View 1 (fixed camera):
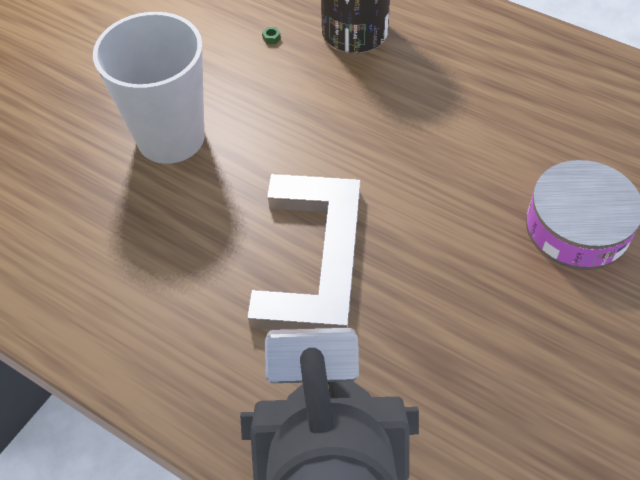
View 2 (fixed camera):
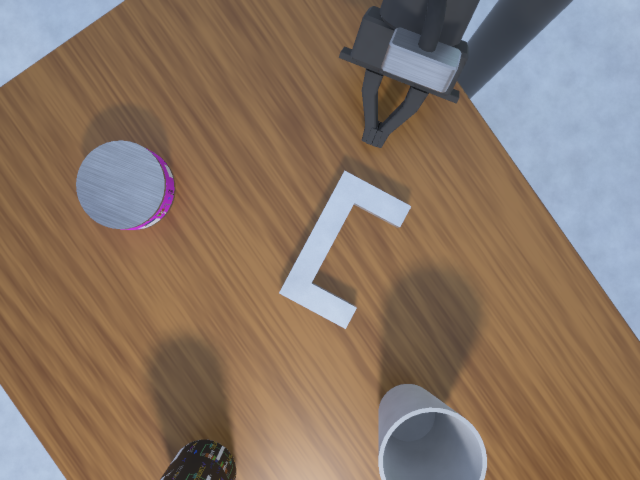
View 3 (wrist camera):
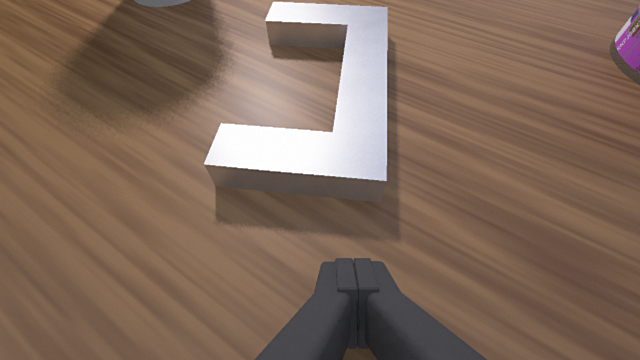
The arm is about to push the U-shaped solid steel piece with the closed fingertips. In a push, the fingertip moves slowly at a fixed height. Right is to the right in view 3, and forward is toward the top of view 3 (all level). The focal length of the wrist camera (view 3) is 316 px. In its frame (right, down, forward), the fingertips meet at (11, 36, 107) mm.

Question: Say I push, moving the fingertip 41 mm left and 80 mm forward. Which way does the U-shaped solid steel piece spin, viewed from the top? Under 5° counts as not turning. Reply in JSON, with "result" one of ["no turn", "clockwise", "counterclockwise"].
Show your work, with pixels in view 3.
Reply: The push goes from (352, 284) to (259, 119).
In view 3, it goes mostly up.
The center of mass is at (333, 82).
The push's line passes left of the center of mass.
Pushing up, left of the center of mass, turns it clockwise.
Answer: {"result": "clockwise"}

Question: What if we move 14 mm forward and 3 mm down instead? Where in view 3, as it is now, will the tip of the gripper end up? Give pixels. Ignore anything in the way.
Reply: (349, 248)

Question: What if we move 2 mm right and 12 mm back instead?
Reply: (359, 321)
